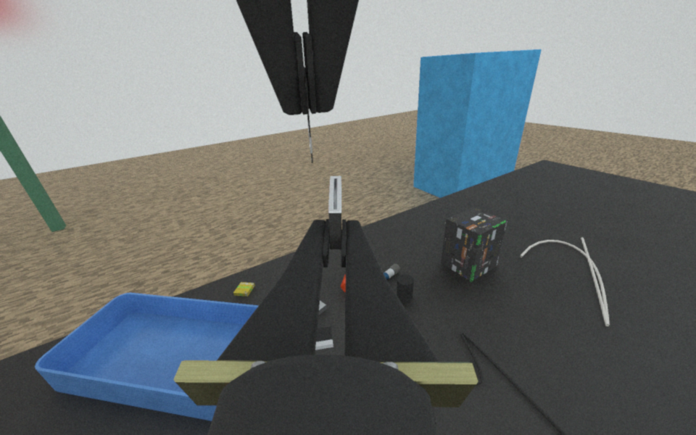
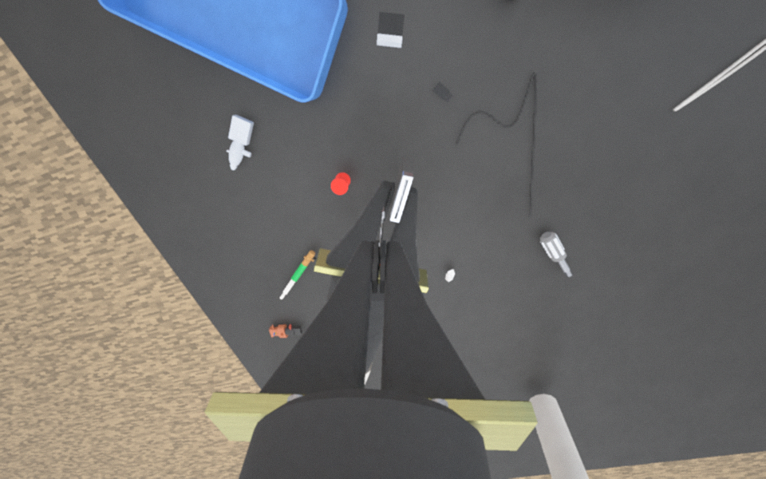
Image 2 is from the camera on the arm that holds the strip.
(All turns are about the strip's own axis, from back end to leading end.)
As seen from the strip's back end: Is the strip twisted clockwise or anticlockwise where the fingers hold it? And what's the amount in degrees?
Clockwise, 6 degrees
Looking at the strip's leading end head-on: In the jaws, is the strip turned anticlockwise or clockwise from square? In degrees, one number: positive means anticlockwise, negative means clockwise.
6
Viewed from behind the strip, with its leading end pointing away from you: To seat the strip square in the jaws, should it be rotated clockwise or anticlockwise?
Anticlockwise
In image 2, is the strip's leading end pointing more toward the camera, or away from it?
Away
